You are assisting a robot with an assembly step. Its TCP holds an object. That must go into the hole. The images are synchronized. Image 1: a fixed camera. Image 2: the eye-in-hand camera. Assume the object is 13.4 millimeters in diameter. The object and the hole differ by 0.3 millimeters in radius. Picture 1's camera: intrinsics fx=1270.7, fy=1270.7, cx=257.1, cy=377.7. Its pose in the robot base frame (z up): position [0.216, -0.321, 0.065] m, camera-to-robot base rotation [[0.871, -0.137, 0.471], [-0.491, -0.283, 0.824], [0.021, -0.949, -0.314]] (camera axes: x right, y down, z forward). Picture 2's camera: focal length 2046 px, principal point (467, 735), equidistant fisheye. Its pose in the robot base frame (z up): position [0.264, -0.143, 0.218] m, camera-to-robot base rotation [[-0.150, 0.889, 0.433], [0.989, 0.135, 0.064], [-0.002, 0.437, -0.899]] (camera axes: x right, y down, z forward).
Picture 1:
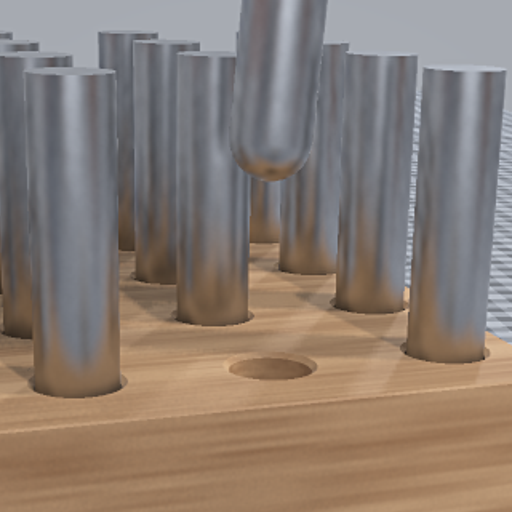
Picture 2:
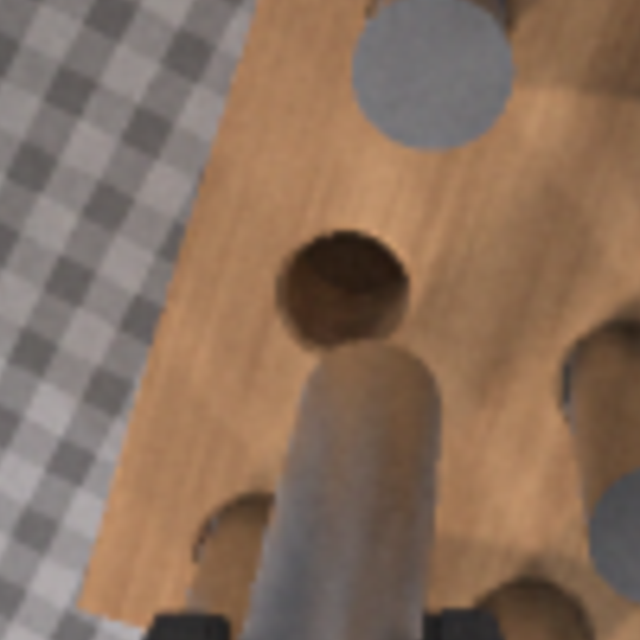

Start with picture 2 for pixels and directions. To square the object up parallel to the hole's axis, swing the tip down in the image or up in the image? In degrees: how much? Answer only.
Down, 5 degrees

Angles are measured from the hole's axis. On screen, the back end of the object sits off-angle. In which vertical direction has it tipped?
Down

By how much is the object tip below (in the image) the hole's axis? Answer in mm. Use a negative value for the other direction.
1.9

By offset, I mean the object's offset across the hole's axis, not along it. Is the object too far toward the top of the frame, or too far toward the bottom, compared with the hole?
Too far toward the bottom

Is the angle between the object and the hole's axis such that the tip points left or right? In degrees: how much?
Right, 1 degree

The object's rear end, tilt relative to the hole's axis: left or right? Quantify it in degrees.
Left, 1 degree

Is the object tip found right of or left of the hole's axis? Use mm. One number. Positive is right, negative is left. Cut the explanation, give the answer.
4.4

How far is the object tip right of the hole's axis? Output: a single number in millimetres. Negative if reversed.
4.4
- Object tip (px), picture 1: (266, 180)
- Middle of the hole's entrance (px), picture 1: (270, 365)
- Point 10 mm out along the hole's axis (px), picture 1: (271, 306)
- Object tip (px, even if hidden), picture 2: (375, 386)
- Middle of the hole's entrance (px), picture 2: (346, 294)
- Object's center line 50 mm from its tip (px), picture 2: (335, 634)
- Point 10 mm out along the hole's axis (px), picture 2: (340, 316)
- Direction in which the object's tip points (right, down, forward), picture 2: [0.02, -0.51, 0.86]
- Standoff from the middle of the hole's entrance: 29.8 mm
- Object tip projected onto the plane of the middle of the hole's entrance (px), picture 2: (387, 310)
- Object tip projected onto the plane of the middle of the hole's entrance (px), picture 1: (262, 356)
